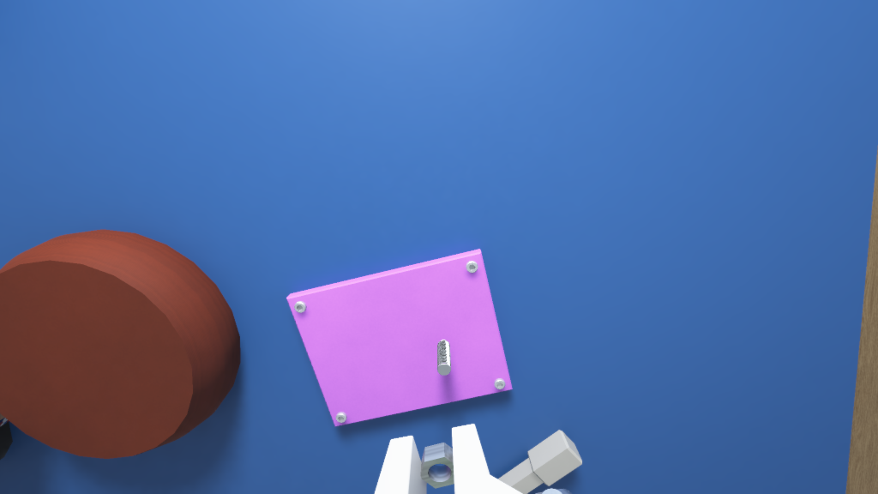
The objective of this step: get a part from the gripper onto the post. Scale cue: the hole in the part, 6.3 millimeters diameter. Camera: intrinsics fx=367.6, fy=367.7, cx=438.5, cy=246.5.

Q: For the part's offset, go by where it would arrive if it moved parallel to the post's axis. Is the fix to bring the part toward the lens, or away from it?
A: Away from the lens, 6.1 mm.

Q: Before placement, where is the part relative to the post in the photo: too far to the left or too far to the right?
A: It's too far to the left.

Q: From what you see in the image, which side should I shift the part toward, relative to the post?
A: The right
